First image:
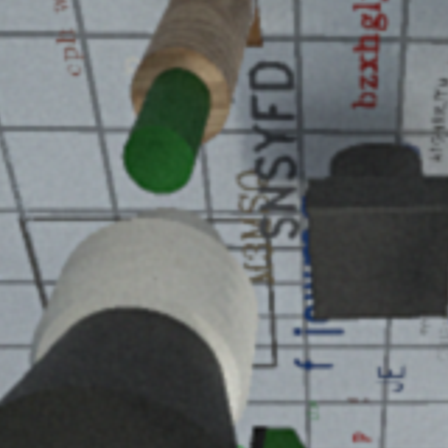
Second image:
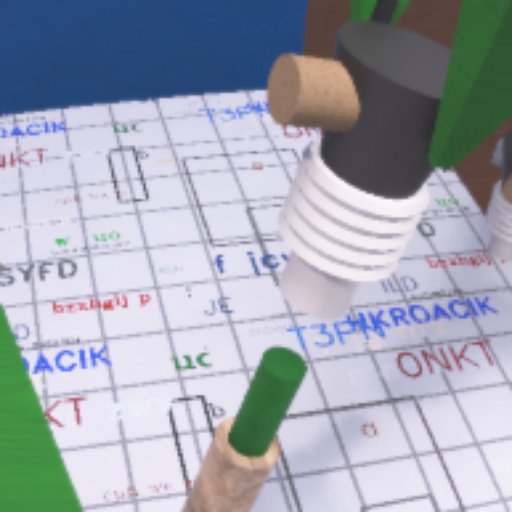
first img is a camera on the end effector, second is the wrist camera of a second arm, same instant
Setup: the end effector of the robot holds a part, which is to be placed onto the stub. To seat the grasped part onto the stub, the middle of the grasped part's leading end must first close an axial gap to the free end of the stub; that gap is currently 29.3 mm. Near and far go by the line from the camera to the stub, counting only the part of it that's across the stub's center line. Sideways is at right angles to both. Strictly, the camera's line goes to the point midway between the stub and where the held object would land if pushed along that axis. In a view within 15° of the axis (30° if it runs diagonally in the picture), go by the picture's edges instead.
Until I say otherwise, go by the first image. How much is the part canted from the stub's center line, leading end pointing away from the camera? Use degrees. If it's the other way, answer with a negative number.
0
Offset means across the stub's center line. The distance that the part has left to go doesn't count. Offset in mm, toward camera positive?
-2 mm
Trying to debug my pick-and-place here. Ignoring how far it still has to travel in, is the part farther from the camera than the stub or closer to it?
Farther
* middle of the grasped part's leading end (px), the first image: (173, 259)
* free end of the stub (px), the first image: (158, 160)
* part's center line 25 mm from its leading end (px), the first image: (151, 338)
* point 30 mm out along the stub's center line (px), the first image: (132, 234)
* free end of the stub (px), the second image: (284, 363)
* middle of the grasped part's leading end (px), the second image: (313, 294)
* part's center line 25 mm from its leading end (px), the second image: (351, 210)
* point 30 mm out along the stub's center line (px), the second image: (324, 277)
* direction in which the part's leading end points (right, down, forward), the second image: [-0.22, 0.70, 0.68]
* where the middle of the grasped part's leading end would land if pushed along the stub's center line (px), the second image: (275, 379)
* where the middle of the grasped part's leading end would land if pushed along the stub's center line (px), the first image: (193, 185)
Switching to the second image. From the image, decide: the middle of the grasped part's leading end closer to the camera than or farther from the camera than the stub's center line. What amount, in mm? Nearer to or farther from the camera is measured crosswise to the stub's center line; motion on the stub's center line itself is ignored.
7 mm closer
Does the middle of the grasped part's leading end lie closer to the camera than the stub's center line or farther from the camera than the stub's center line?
closer
